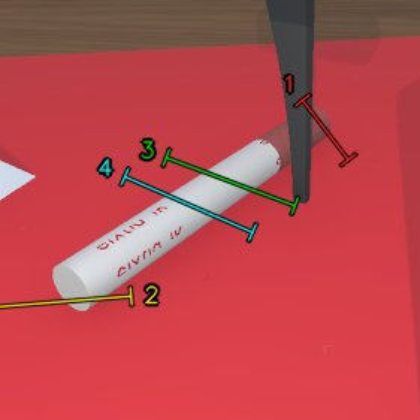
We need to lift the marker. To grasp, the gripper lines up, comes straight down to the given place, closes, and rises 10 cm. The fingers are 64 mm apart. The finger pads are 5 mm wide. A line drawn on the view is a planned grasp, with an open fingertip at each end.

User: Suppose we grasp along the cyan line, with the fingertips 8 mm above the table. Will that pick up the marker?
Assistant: Yes
